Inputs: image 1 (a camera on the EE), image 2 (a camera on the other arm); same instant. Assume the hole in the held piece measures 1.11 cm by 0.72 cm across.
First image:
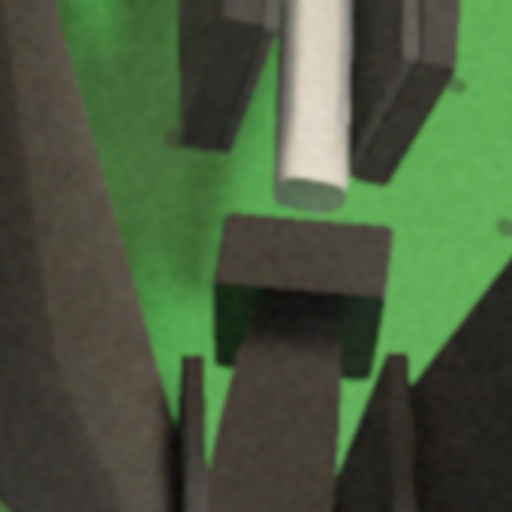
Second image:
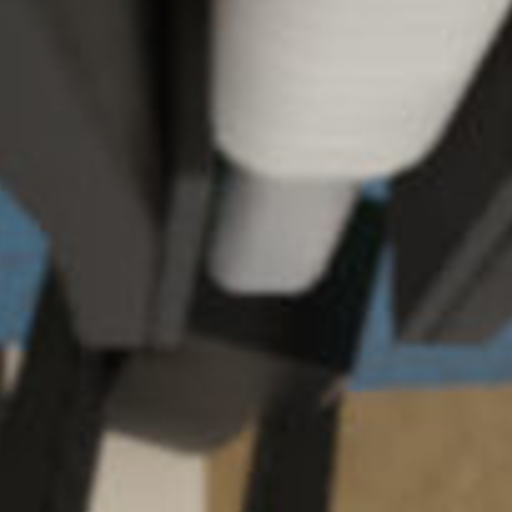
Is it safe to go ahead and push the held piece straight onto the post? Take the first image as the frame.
No. Tilt the held piece's tail end 5.5° right and 4.3° farther from the camera, pivoting on its leading end. Turn it 16.1° clockwise, as seen from its tail end. Move the held piece 0.0025 m closer to the camera. Then push it straight on.
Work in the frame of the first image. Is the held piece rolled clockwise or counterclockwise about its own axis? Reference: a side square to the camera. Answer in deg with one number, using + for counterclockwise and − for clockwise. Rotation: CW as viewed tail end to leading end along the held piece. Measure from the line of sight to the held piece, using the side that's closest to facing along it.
+2.6
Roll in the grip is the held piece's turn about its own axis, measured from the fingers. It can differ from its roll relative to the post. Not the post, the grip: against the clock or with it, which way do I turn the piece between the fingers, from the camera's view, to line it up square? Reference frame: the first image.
with
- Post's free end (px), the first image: (309, 195)
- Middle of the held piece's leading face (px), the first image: (305, 265)
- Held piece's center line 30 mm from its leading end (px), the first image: (276, 458)
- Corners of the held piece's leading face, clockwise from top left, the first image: (224, 210), (395, 224), (379, 315), (225, 301)
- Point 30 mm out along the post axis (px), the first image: (302, 395)
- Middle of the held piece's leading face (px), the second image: (261, 255)
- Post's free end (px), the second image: (265, 255)
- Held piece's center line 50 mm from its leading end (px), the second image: (173, 389)
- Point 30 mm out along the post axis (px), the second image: (237, 335)
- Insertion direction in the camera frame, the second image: [0.00, -0.20, -0.98]
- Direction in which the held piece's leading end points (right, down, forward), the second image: [0.11, -0.24, -0.96]
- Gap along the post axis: 0.0090 m
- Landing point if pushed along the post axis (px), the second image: (270, 227)
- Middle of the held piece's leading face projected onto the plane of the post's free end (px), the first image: (307, 208)
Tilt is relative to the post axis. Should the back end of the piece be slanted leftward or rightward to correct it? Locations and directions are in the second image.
It should be slanted rightward.
